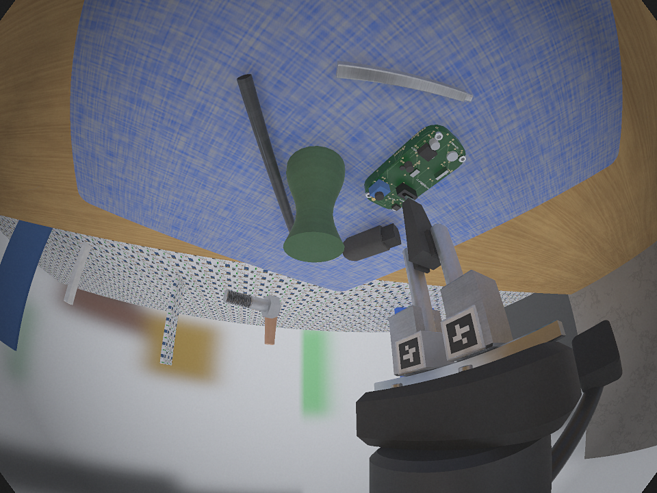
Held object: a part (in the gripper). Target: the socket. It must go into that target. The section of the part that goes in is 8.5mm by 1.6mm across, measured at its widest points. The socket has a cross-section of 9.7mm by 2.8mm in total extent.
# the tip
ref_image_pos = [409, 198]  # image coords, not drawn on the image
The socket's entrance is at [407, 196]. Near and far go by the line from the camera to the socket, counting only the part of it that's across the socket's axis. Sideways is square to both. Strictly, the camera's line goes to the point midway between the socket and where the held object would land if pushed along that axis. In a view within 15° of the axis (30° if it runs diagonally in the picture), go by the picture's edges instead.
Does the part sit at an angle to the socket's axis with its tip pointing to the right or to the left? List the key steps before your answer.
Tip at [409, 198]
30 mm back along its center line: [421, 235]
If it were straight, that would be at [420, 239]
The difference has a component of 2.1 px to the right
At about 1.79 px/mm, that's 2.1 / 1.79 = 1.2 mm
Its back end leans asin(1.2 / 30) = 2° that way, so its tip points to the left
Answer: Left
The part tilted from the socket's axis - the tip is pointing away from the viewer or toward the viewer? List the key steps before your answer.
Tip at [409, 198]
30 mm back along its center line: [421, 235]
If it were straight, that would be at [420, 239]
The difference has a component of 3.2 px toward the viewer
At about 0.9 px/mm, that's 3.2 / 0.9 = 3.6 mm
Its back end leans asin(3.6 / 30) = 7° that way, so its tip points away from the viewer
Answer: Away
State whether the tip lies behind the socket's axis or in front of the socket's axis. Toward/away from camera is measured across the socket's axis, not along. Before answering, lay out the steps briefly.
Tip at [409, 198], socket at [407, 196]
Gap along the axis ≈ 7.6 mm
Pushed straight in, it lands at [407, 189]
Its miss has a component of 6.7 px toward the viewer
Scale that way ≈ 0.99 px/mm
Offset = 6.7 / 0.99 = 6.8 mm
Answer: In front
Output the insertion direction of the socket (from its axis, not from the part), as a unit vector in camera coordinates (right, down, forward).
[-0.01, -0.87, 0.50]
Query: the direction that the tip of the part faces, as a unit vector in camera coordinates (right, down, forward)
[0.00, -0.80, 0.60]
